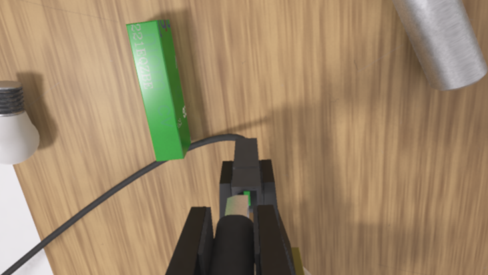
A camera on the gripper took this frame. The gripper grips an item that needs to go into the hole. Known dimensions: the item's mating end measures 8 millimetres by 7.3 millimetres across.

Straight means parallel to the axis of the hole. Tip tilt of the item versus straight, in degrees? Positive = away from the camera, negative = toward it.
-2°
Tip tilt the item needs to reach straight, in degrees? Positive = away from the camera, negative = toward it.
+2°
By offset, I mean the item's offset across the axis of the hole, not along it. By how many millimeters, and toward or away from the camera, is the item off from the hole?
3 mm toward the camera.
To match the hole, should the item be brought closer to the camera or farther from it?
Farther
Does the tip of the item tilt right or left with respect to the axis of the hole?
right
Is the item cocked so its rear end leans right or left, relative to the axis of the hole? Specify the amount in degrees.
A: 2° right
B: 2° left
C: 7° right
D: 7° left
B
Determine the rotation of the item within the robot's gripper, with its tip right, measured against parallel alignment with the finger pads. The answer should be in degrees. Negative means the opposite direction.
+2
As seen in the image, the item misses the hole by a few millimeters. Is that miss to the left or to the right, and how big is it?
To the left, 3 mm
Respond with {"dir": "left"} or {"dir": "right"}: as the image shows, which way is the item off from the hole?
{"dir": "left"}
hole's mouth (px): (247, 199)
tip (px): (238, 204)
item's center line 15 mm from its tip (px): (235, 235)
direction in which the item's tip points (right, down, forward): [0.08, -0.36, 0.93]
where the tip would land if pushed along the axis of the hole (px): (238, 193)
